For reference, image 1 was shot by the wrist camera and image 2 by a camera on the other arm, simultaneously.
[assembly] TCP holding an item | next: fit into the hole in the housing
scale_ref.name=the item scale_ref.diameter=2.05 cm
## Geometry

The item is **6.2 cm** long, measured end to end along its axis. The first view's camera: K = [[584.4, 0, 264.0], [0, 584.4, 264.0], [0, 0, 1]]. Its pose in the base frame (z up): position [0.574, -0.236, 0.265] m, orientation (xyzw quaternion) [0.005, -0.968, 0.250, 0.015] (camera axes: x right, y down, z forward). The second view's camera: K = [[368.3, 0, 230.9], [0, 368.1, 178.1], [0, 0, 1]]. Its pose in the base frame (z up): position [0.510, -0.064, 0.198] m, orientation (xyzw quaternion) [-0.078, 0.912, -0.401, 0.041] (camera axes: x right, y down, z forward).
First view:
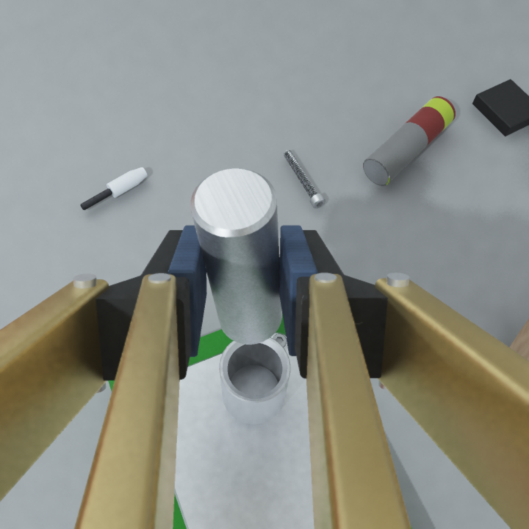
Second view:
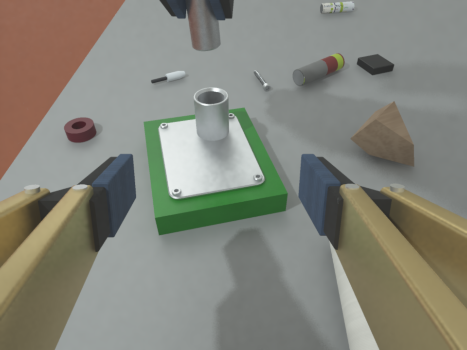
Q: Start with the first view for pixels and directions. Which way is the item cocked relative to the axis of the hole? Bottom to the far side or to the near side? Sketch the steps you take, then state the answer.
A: If it were straight, the item would be seen about 24° from end-on
It's seen about 27° from end-on
Its tail end leans 27 - 24 = 3° to the far side, so its bottom points to the near side
=> Near side
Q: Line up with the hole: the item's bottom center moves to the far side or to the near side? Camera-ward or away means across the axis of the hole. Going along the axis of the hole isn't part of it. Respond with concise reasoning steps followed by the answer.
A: The first view: bottom at (250, 316), hole at (255, 366)
The second view: bottom at (206, 46), hole at (210, 95)
Let g be the gap along the axis, d the offset away from the first view's camera, and s the offset to the right in the first view
s ≈ -2.2 mm
In the first view it looks 15.8 mm out along the axis: 0.33 g + 0.95 d + 0.01 s = 15.8
In the second view it looks 34.3 mm out along the axis: 0.87 g + 0.48 d - 0.13 s = 34.3
Solving: g = 37.0 mm, d = 3.8 mm
=> Near side
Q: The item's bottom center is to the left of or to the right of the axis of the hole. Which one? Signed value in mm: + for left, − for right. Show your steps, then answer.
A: Bottom at (250, 316), hole at (255, 366)
Gap along the axis ≈ 36.9 mm
Pushed straight in, it lands at (249, 356)
Its miss has a component of 5.8 px left
Scale that way ≈ 2.65 px/mm
Offset = 5.8 / 2.65 = 2.2 mm
=> +2.2
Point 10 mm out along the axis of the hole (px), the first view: (255, 357)
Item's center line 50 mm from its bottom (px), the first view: (237, 227)
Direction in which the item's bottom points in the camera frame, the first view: [0.05, 0.52, 0.85]
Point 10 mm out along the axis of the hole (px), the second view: (210, 84)
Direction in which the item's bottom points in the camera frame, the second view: [0.08, 0.77, 0.63]
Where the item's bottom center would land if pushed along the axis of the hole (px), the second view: (209, 92)
